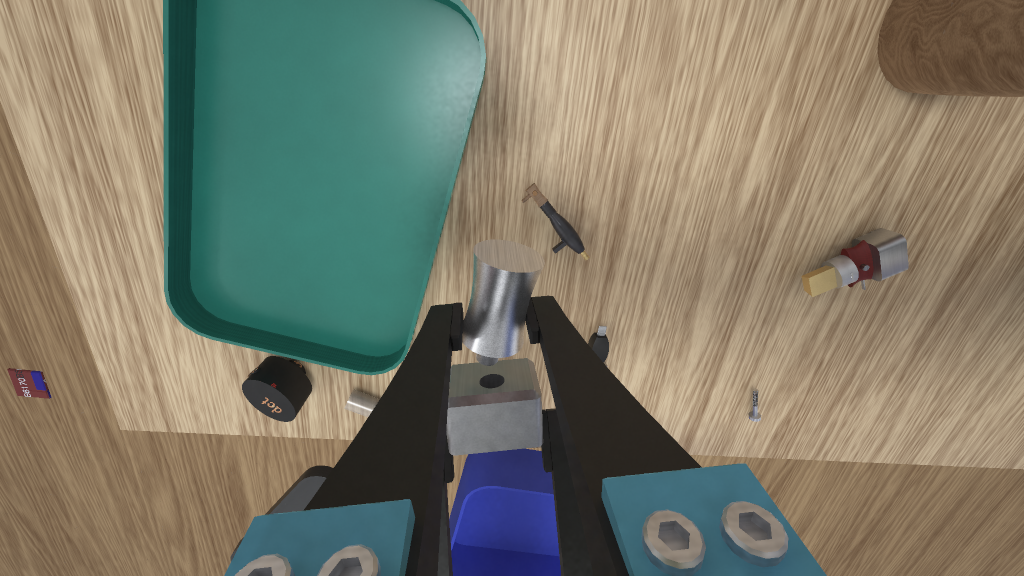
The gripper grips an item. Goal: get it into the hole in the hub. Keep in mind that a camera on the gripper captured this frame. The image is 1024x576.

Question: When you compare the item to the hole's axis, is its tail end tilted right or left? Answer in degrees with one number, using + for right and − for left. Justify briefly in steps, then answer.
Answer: Leading end at (486, 358)
20 mm back along its center line: (501, 291)
If it were straight, that would be at (480, 284)
The difference has a component of 20.5 px right
At about 4.32 px/mm, that's 20.5 / 4.32 = 4.7 mm
Its tail end leans asin(4.7 / 20) = 14° that way, so its leading end points left
Answer: 14

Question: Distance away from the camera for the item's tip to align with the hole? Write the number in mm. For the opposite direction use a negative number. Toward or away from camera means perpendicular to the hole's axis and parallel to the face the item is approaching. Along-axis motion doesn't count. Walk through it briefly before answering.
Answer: Leading end at (486, 358), hole at (492, 380)
Gap along the axis ≈ 5.6 mm
Pushed straight in, it lands at (488, 377)
Its miss has a component of 3.7 px away from the camera
Scale that way ≈ 2.17 px/mm
Offset = 3.7 / 2.17 = 1.7 mm
Answer: -1.7

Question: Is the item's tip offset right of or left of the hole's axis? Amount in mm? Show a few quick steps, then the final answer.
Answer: Leading end at (486, 358), hole at (492, 380)
Gap along the axis ≈ 5.6 mm
Pushed straight in, it lands at (488, 377)
Its miss has a component of 3.0 px left
Scale that way ≈ 3.93 px/mm
Offset = 3.0 / 3.93 = 0.8 mm
Answer: left, 0.8 mm

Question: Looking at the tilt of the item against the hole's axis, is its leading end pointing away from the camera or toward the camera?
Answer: away

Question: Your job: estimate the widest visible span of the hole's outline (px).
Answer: 25 px

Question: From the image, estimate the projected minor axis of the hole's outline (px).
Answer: 14 px

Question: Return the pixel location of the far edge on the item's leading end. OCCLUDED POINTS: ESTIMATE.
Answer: (486, 351)

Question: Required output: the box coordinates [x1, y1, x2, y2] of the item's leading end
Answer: [475, 351, 497, 366]

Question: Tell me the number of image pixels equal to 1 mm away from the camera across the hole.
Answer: 2.2

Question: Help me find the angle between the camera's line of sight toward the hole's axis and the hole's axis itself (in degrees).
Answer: 57°
